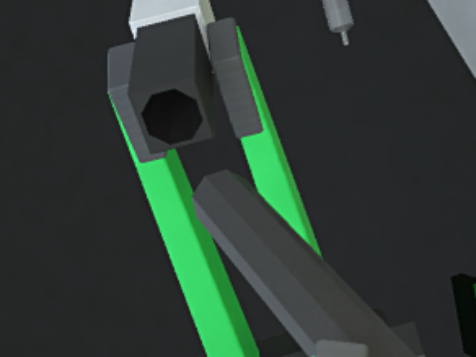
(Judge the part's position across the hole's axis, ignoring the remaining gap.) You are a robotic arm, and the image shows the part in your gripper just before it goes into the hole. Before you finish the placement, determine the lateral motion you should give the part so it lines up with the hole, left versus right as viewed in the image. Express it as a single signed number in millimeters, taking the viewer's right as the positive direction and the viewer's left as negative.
-9.3 mm

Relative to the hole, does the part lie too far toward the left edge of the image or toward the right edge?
It lies too far toward the right edge.

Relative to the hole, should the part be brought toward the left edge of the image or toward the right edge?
It should be brought toward the left edge.

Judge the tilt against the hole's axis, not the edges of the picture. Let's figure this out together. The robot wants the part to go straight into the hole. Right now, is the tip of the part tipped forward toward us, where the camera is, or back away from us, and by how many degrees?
Back away from us, 4 degrees.

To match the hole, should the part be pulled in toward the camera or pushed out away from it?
Pulled in

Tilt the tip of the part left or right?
Right

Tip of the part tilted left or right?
Left

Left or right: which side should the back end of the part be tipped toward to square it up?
Left
